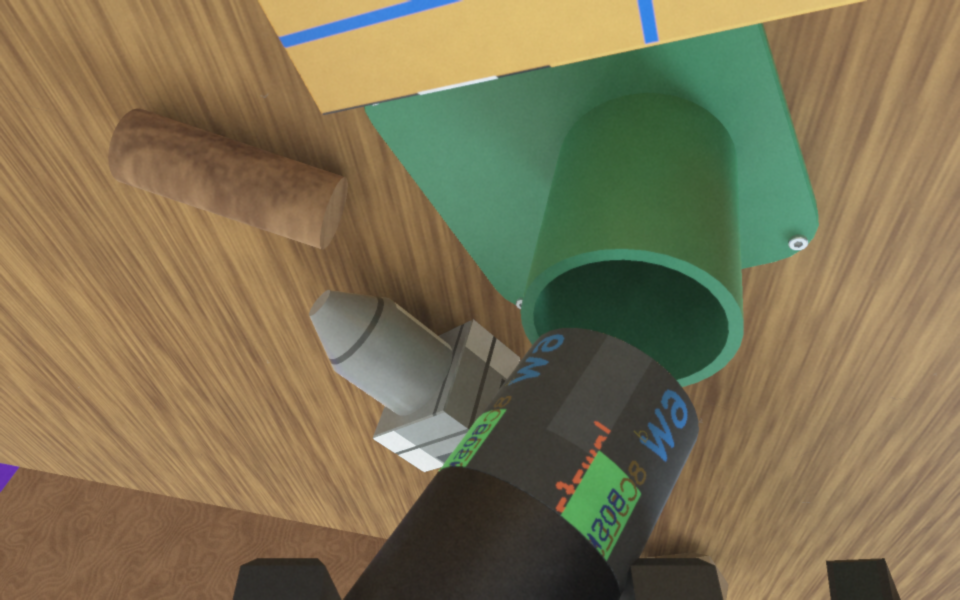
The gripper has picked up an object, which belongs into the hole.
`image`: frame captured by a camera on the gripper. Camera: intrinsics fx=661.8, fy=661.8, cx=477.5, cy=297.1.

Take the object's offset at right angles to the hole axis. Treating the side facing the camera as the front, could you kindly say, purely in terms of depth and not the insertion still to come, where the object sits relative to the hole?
Behind it

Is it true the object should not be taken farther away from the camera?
Yes

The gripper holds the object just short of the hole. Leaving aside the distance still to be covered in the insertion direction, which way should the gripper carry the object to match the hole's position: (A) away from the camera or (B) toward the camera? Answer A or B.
B

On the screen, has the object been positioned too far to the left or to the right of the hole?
It has been positioned too far to the left.

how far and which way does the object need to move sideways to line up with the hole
2 mm right

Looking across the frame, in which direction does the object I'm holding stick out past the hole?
To the left.

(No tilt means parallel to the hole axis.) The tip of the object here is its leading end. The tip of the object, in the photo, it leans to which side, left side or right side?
right

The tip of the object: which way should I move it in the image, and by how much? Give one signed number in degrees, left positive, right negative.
20°
